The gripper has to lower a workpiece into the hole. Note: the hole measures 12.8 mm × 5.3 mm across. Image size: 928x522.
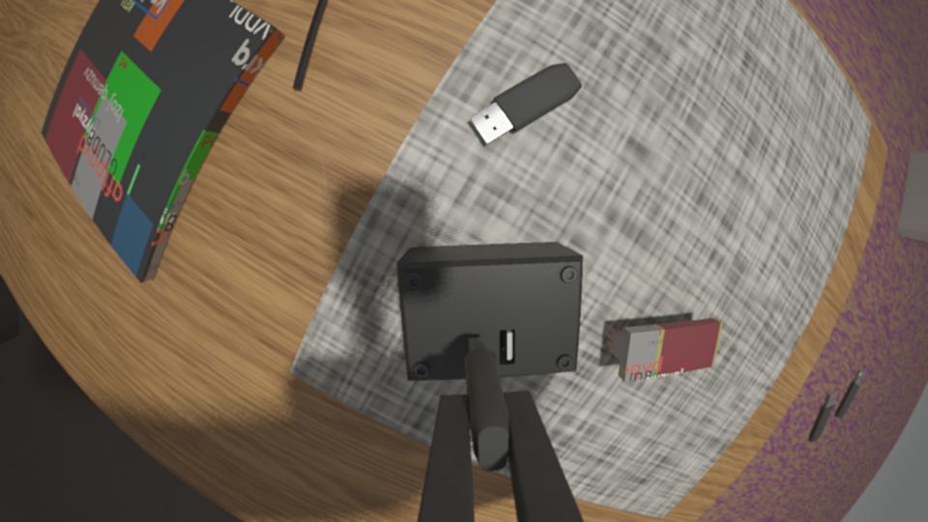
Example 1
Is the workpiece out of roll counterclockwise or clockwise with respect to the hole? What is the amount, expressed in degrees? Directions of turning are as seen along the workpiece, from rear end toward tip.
0.0°
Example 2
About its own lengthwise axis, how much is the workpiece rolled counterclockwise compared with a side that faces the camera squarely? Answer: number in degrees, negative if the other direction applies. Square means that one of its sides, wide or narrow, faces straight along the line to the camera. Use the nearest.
-7.7
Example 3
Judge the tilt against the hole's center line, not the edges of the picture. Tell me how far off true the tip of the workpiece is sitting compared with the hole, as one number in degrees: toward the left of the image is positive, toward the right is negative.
1.8°
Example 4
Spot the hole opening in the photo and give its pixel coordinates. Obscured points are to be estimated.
[507, 347]
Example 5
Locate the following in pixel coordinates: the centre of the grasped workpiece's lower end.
[476, 354]
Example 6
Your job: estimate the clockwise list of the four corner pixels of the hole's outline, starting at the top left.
[499, 330], [515, 329], [514, 364], [499, 365]
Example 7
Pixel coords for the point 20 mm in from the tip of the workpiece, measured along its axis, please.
[481, 386]
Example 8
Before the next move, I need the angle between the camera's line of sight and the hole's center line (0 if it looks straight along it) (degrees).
25.7
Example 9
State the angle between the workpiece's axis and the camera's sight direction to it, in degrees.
25.9
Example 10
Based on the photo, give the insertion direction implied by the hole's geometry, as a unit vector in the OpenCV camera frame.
[-0.02, -0.19, 0.98]
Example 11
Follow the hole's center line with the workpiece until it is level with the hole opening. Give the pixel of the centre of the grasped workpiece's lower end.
[475, 349]
